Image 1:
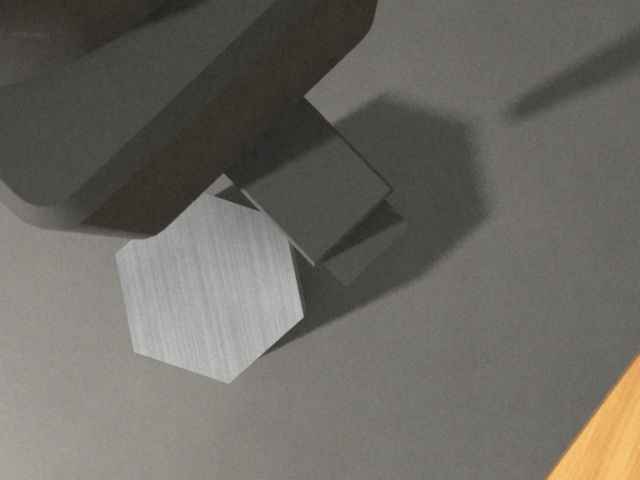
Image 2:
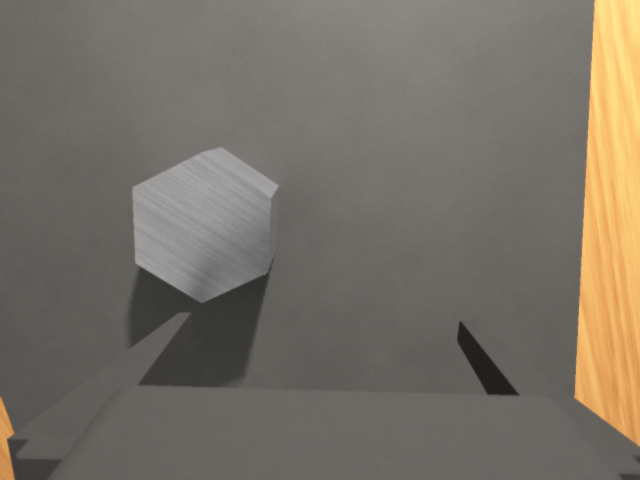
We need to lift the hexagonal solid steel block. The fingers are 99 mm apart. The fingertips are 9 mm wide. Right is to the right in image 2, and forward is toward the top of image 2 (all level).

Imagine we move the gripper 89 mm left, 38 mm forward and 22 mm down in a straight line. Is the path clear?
No.
